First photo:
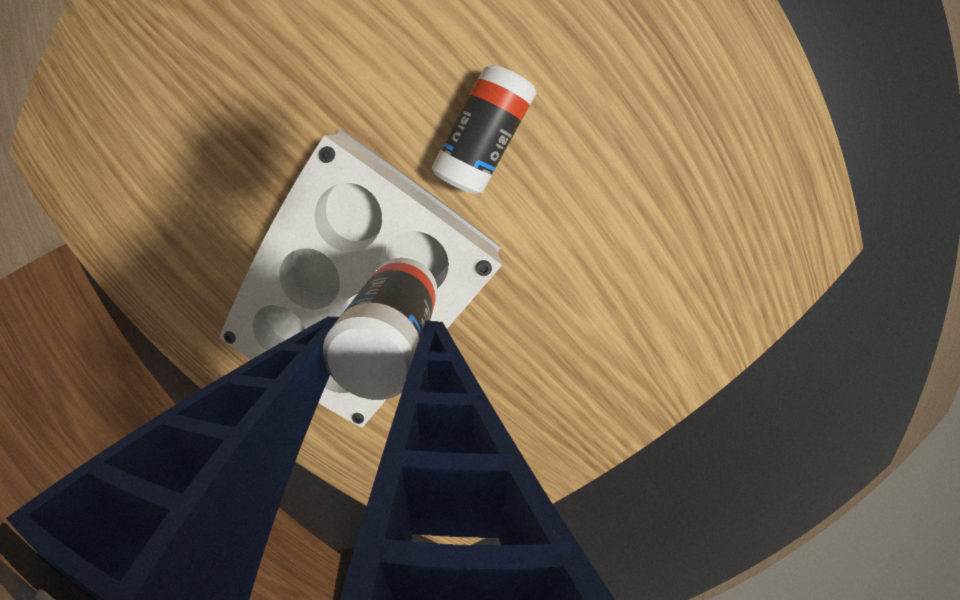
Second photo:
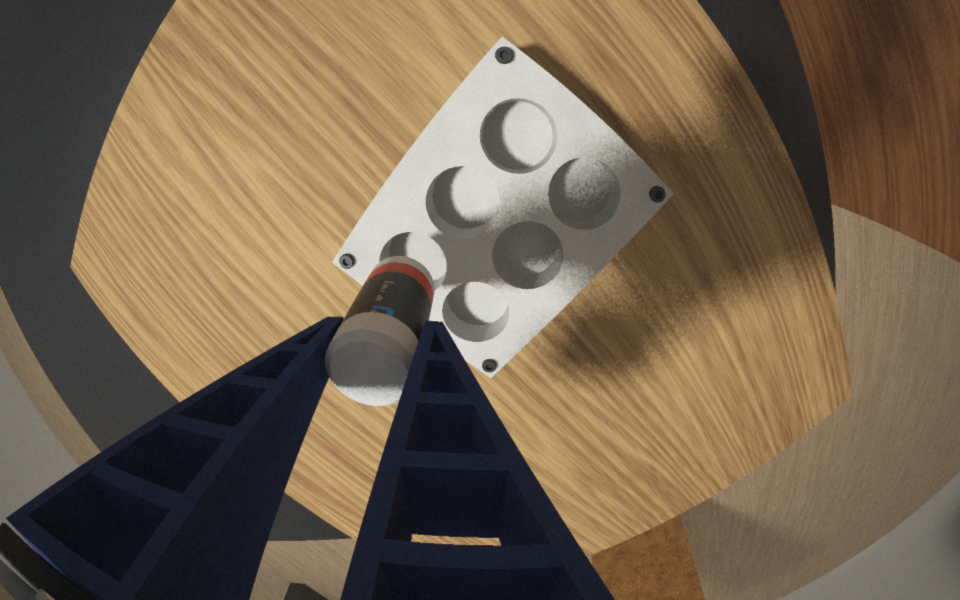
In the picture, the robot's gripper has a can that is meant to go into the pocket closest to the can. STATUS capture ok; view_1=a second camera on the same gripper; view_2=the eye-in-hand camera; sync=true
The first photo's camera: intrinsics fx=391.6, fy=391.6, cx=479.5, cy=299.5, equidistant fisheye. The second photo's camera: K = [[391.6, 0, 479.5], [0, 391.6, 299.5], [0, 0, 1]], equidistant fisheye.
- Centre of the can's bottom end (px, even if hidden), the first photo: [404, 288]
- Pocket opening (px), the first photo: [414, 264]
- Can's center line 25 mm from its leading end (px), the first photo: [389, 317]
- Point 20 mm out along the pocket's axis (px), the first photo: [409, 283]
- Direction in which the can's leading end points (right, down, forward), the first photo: [0.01, -0.39, 0.92]
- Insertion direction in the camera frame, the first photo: [-0.06, -0.42, 0.90]
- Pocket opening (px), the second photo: [412, 265]
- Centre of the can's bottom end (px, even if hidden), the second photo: [401, 285]
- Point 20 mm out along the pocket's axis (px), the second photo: [400, 283]
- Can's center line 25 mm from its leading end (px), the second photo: [388, 319]
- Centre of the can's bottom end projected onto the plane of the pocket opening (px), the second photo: [415, 263]
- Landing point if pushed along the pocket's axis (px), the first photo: [410, 266]
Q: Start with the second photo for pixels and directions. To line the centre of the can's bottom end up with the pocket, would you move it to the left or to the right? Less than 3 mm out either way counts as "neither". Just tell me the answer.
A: neither
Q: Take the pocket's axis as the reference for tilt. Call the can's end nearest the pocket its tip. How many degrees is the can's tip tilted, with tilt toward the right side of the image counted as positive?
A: -4°
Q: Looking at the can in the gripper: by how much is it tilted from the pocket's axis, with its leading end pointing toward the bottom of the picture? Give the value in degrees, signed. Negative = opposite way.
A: -2
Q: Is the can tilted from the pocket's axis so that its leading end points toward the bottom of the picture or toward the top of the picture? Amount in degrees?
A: 2 degrees up
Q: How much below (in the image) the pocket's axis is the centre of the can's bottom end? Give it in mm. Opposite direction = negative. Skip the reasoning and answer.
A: -0.7
